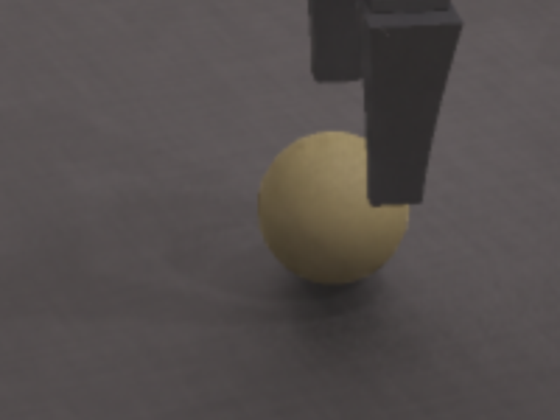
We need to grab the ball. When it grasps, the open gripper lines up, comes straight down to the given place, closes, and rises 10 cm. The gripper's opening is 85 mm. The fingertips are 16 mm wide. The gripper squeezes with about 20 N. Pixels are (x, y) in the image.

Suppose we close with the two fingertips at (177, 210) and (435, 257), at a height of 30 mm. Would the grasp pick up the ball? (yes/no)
no
